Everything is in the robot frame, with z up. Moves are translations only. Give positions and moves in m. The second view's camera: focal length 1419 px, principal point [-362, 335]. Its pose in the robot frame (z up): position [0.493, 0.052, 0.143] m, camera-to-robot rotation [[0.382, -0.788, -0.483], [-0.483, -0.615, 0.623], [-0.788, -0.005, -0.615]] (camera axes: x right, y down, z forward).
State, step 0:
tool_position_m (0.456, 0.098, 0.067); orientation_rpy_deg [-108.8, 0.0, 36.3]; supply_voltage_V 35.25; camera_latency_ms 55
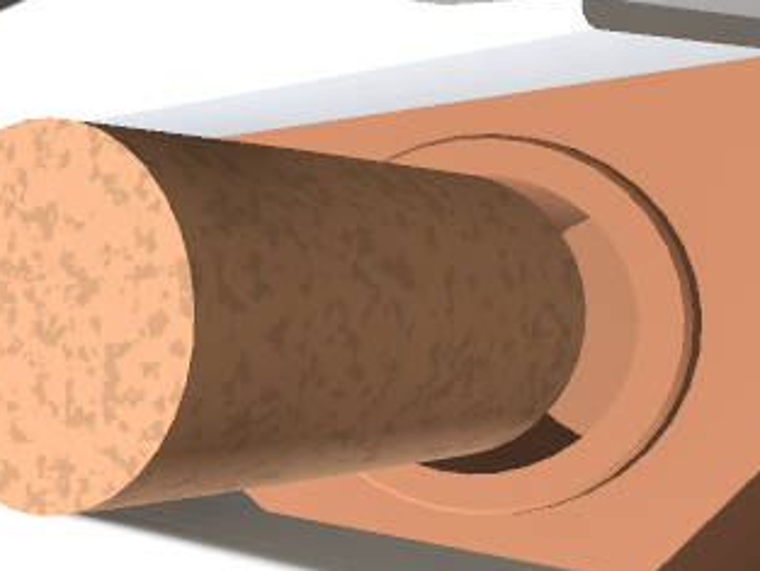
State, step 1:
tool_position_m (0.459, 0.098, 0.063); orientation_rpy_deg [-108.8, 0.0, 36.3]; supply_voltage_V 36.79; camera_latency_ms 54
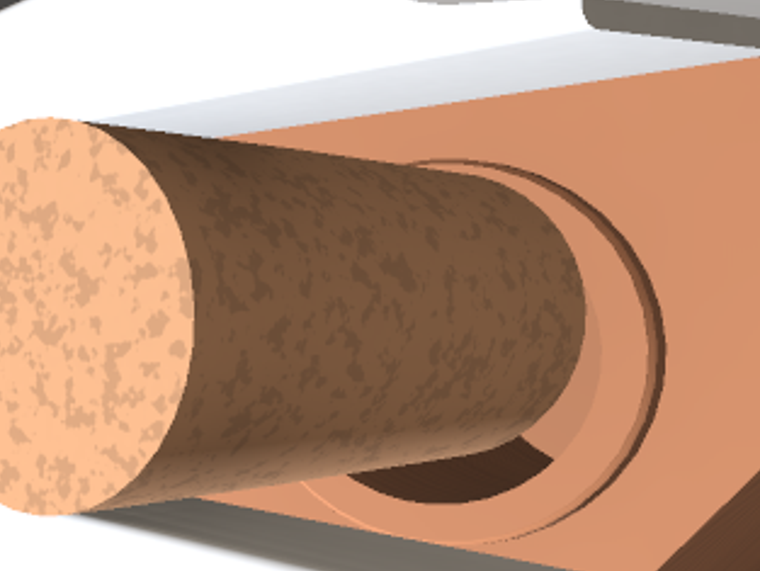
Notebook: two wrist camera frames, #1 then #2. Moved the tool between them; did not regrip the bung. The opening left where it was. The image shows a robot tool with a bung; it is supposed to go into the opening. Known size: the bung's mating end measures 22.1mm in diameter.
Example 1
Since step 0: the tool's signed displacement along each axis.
(0.003, 0.000, -0.004)
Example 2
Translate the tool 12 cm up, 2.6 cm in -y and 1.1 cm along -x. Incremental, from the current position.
(-0.011, -0.026, 0.120)
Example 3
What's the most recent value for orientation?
[-108.8, 0.0, 36.3]
